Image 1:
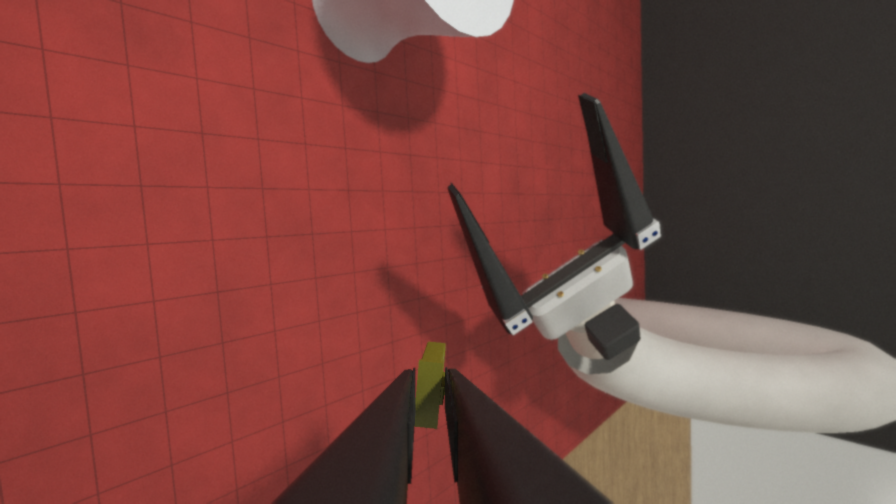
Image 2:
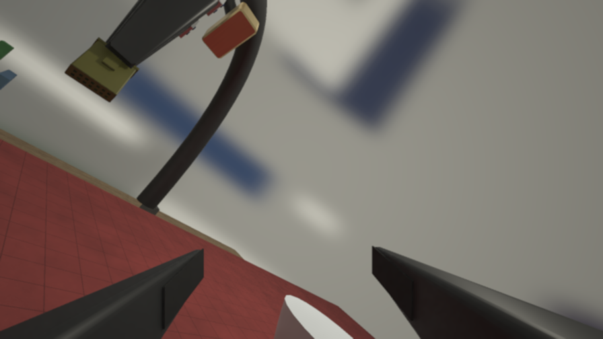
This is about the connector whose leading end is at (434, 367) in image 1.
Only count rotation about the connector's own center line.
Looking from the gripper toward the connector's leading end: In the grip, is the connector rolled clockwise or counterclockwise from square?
Clockwise
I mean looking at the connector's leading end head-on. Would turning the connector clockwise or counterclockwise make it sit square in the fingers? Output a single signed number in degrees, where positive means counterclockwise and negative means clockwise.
-4.8
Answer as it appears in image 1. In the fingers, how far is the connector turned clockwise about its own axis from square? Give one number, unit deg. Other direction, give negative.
4.8
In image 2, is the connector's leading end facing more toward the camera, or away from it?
Toward
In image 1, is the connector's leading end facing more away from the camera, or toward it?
Away
